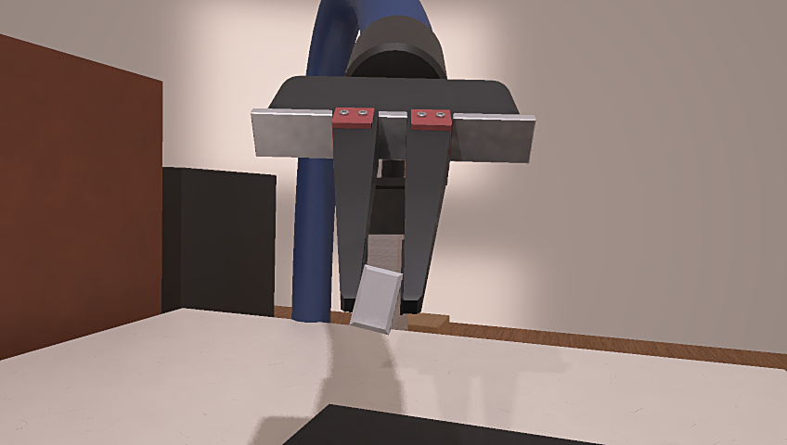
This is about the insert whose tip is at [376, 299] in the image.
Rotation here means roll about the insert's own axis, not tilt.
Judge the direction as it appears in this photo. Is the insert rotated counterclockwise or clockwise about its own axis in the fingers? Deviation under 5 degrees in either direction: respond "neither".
Clockwise
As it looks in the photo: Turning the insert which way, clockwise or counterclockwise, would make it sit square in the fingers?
Counterclockwise
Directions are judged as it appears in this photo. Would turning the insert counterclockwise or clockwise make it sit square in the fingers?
Counterclockwise
